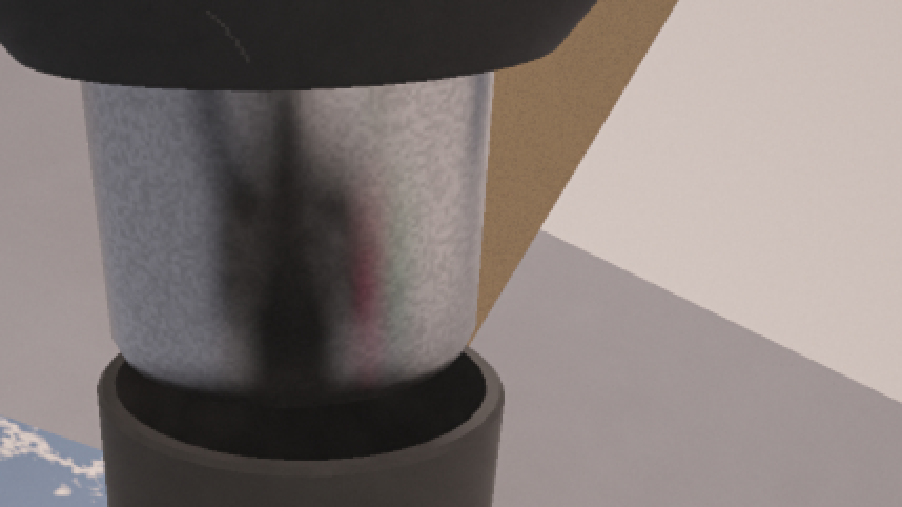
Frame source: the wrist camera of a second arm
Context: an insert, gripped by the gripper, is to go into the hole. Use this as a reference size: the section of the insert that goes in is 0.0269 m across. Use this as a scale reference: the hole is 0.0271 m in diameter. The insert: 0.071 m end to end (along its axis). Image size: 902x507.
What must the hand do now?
Move the insert 1 mm to the right and 3 mm toward the viewer. Then slide it straight in.
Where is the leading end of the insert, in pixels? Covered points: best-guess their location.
(293, 331)
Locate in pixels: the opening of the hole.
(300, 374)
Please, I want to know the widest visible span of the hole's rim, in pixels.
371
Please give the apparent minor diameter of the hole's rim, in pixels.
149
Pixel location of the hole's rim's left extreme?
(117, 372)
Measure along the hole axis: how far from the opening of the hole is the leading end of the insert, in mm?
2 mm
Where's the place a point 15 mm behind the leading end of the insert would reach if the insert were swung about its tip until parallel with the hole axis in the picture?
(294, 120)
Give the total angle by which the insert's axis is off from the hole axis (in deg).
2
